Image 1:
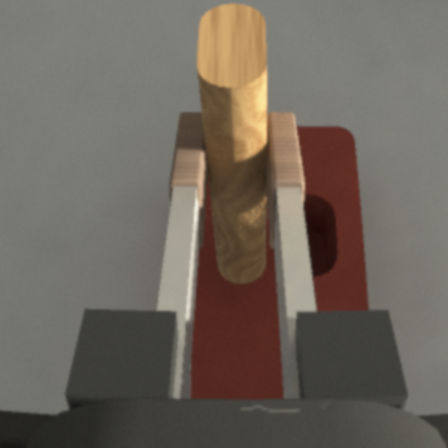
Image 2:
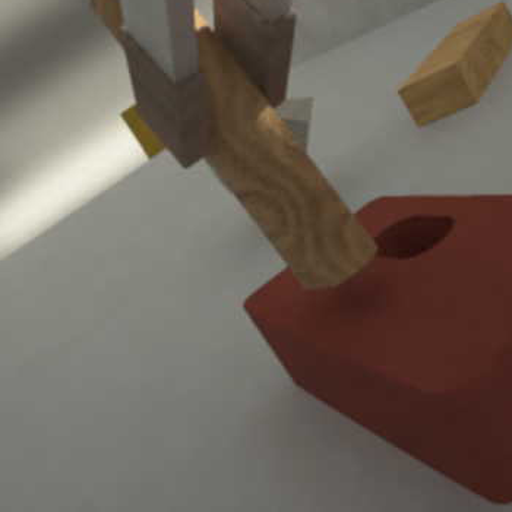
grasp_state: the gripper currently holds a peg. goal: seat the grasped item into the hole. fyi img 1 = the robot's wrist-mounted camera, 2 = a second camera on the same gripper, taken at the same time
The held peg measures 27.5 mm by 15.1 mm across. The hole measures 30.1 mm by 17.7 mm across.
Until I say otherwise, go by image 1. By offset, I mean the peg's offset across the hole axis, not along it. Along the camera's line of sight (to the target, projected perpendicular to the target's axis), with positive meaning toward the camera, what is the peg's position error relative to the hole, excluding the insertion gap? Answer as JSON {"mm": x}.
{"mm": 10.8}
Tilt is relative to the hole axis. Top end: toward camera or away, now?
away
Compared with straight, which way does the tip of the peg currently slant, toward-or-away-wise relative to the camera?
Toward the camera
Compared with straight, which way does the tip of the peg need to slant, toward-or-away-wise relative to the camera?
Away from the camera
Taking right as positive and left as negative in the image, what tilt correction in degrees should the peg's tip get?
-3°
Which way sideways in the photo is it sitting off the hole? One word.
left
